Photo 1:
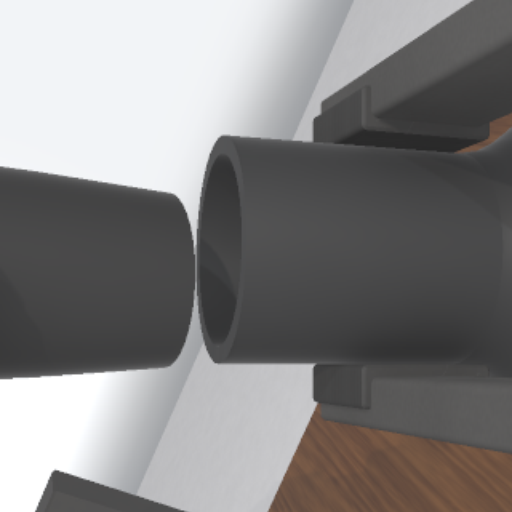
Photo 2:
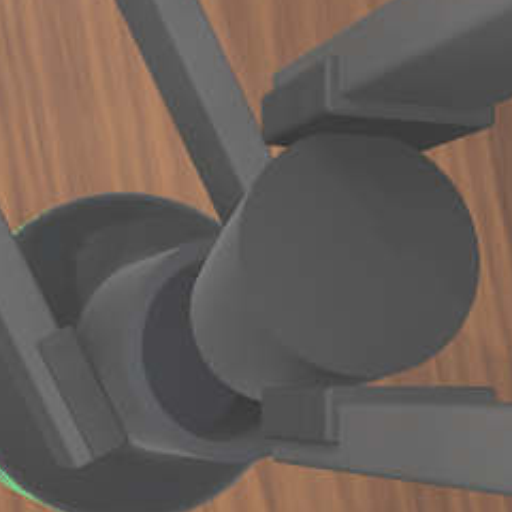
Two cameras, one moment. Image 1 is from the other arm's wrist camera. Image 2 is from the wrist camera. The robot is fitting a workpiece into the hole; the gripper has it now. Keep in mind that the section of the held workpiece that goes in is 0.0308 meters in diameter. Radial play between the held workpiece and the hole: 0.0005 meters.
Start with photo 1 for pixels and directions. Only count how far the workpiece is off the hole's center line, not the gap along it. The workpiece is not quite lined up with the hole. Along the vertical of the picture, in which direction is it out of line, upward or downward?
Downward
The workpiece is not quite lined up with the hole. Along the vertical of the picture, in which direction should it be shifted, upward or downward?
Upward
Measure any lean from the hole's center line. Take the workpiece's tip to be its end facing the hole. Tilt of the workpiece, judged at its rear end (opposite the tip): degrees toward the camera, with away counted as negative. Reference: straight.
9°
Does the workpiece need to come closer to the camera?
No.
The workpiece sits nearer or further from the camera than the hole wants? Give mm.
Nearer, 3 mm.
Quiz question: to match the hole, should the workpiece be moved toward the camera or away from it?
Away from it
